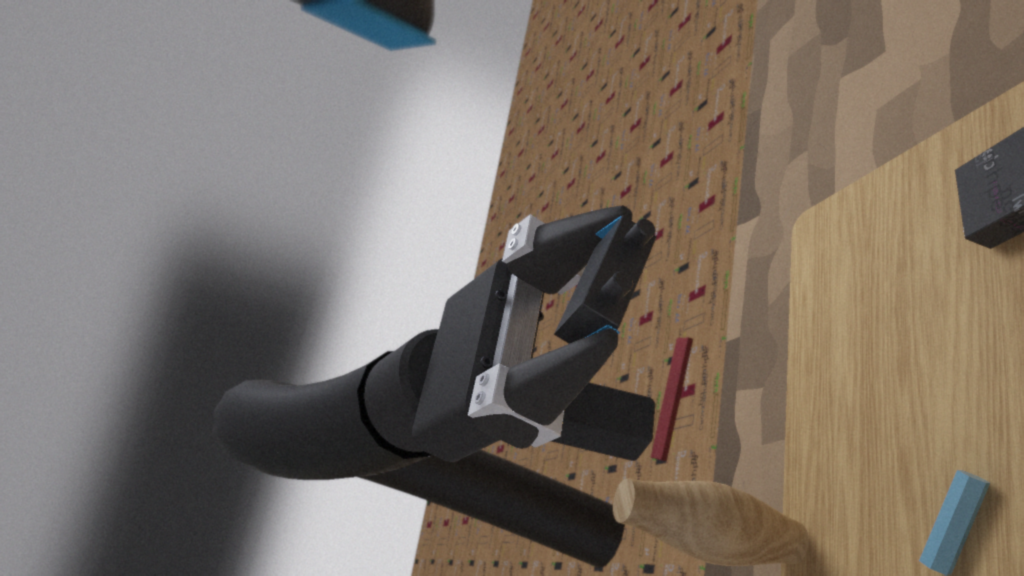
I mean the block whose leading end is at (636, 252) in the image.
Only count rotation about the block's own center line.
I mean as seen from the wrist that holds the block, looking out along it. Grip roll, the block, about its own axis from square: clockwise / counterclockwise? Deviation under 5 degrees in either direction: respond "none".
counterclockwise

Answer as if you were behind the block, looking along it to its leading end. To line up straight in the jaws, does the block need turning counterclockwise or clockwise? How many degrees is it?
14 degrees clockwise

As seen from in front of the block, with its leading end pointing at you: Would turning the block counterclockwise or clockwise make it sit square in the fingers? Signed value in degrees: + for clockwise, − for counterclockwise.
-14
